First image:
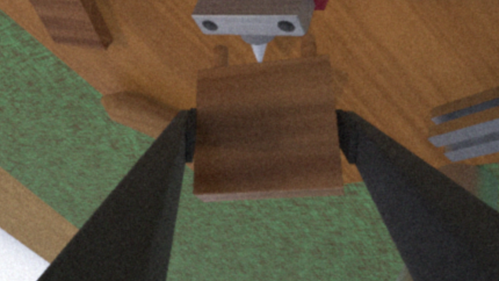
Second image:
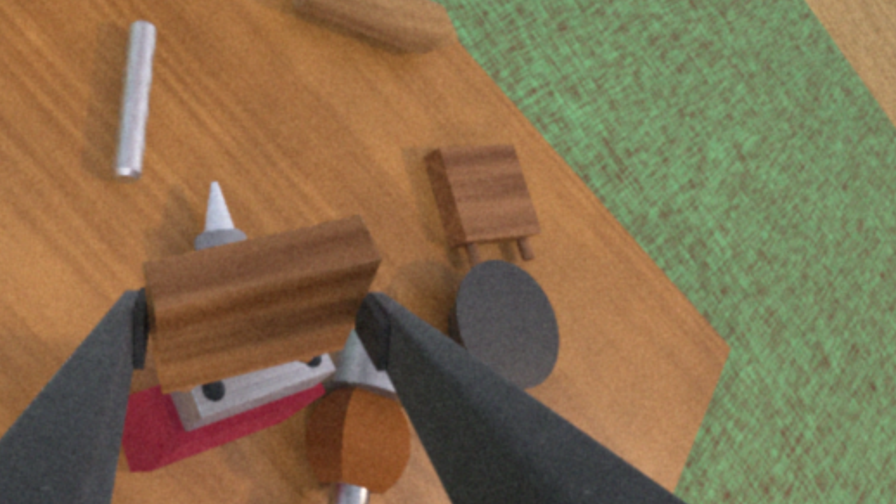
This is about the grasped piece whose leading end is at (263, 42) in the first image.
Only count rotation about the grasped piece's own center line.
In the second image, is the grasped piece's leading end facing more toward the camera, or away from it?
Away

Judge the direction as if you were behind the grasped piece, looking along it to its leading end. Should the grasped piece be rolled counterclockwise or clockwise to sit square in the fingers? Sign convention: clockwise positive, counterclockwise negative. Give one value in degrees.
15
